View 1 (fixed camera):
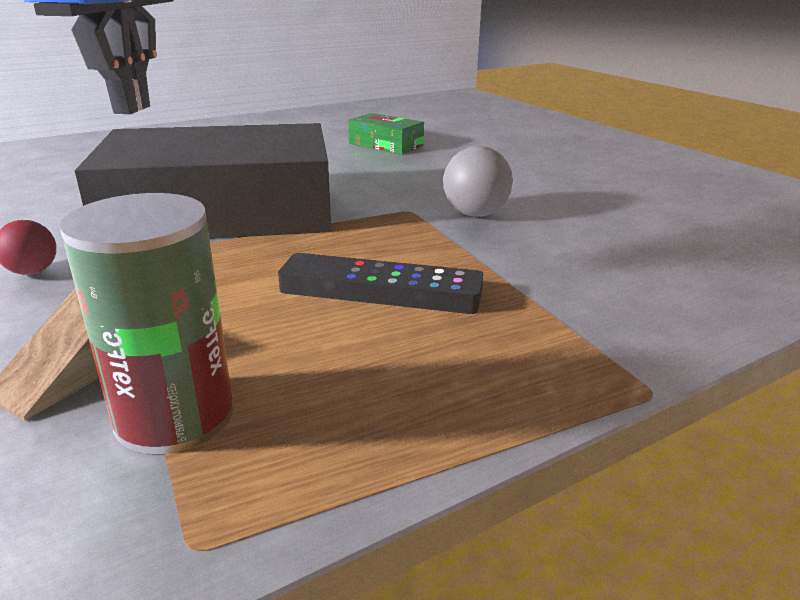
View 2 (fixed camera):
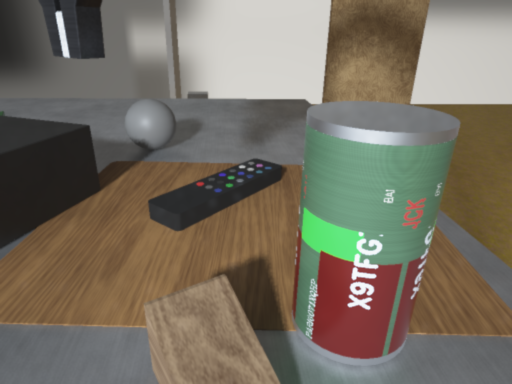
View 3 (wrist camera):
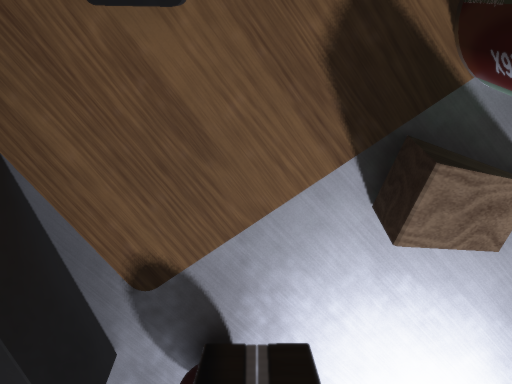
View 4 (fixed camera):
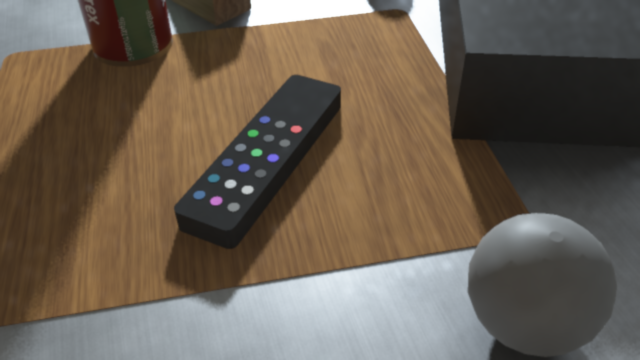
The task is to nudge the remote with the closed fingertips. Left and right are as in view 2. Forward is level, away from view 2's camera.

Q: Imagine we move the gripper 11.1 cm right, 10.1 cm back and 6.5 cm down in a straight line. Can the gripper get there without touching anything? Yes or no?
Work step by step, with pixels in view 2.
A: Path of the gripper's tip: [79, 56] to [342, 322]
Height above the table: 14.3 cm to 7.7 cm
Nothing is in the way.
Answer: Yes
